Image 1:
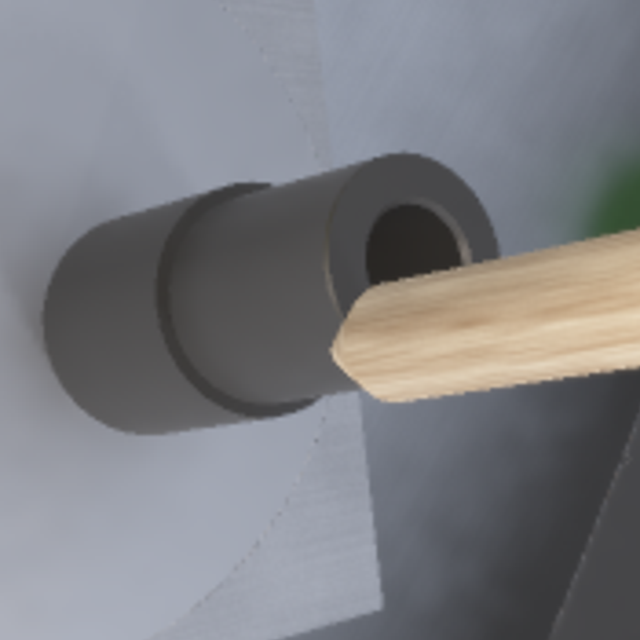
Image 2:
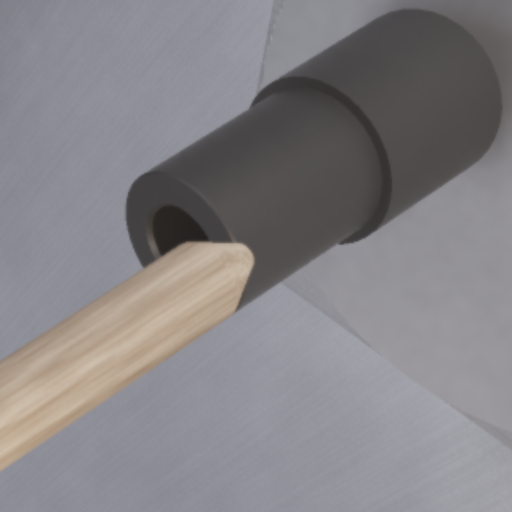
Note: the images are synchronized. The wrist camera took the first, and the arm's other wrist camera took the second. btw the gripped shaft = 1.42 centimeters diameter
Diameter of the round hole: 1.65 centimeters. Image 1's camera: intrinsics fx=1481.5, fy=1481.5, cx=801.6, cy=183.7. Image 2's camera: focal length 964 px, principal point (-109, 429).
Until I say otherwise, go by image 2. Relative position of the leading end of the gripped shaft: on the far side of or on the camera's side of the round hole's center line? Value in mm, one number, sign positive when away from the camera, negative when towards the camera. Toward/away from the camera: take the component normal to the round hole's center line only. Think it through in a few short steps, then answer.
Image 2: tip at (243, 255), round hole at (180, 248)
Image 1: tip at (347, 350), round hole at (420, 264)
Let g be the gap along the axis, d the offset away from image 2's camera, and s the offset downward in image 2
s ≈ 6.9 mm
In image 2 it looks -7.6 mm out along the axis: 0.85 g + 0.53 d - 0.01 s = -7.6
In image 1 it looks 8.4 mm across the axis (down is positive): -0.77 d - 0.63 s = 8.4
Solving: g = 1.5 mm, d = -16.6 mm
=> -16.6
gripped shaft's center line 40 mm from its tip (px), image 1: (588, 307)
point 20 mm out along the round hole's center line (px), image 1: (529, 240)
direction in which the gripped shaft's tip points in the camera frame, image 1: [-0.82, 0.18, 0.54]
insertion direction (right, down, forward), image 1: [-0.82, 0.18, 0.54]
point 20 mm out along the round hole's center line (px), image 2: (95, 303)
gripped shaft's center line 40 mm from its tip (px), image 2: (52, 381)
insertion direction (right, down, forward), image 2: [0.82, -0.53, 0.21]
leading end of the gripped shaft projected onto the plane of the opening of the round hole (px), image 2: (249, 251)
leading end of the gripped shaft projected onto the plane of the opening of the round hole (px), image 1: (339, 352)
